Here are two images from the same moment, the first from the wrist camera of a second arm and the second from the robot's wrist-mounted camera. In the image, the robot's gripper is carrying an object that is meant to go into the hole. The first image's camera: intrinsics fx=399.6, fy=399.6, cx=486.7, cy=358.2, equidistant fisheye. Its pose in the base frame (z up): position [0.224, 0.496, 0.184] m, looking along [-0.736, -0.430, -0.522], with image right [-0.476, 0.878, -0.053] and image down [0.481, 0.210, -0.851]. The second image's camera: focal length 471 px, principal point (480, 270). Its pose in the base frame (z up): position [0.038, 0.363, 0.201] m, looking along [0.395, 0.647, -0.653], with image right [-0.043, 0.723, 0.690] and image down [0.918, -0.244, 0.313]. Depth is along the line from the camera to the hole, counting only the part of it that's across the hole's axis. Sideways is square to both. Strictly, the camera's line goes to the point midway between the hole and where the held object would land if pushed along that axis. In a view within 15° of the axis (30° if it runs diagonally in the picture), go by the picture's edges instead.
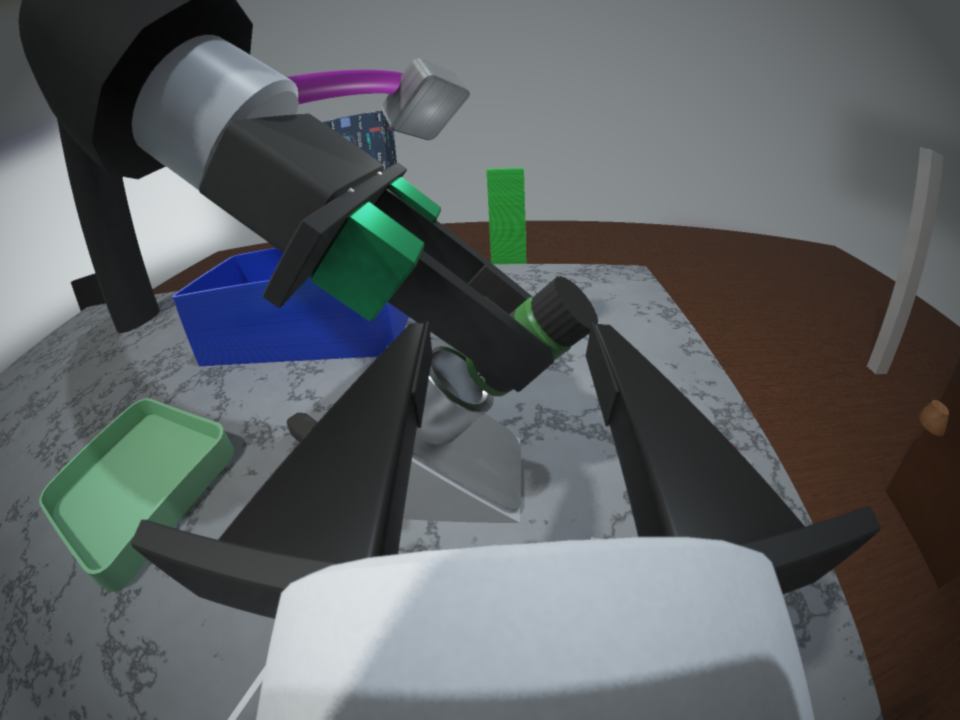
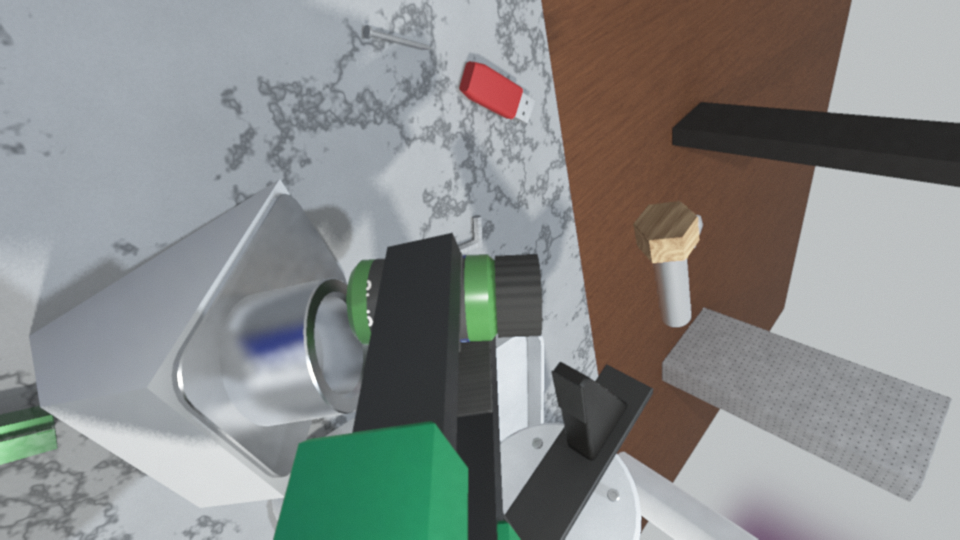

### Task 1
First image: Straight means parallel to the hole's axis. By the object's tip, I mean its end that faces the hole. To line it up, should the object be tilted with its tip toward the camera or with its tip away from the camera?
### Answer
Tilt it 11° with its tip toward the camera.
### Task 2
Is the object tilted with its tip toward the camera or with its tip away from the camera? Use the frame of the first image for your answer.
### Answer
It's tilted 11° with its tip away from the camera.
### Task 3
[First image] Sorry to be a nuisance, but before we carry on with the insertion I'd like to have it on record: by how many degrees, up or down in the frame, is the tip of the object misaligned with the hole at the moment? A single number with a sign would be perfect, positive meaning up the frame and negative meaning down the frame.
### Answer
+4°
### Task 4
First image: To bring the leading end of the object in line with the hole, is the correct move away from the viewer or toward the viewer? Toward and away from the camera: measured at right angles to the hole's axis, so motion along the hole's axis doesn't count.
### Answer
toward
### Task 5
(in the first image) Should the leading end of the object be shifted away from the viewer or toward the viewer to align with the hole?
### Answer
toward
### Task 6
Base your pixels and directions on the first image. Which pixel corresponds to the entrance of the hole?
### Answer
(459, 374)
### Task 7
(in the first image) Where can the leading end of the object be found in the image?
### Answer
(486, 373)
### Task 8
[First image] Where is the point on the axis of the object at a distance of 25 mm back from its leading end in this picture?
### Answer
(526, 341)
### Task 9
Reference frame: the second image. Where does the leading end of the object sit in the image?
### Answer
(358, 302)
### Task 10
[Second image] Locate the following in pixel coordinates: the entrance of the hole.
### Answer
(344, 343)
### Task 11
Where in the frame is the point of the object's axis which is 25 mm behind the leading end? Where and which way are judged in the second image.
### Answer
(444, 298)
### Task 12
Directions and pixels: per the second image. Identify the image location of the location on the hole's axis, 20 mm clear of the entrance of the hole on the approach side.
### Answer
(410, 331)
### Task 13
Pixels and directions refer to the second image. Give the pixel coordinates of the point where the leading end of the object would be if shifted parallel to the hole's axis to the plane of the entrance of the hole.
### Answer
(343, 305)
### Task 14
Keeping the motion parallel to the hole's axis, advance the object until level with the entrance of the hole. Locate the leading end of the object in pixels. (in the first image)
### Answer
(478, 379)
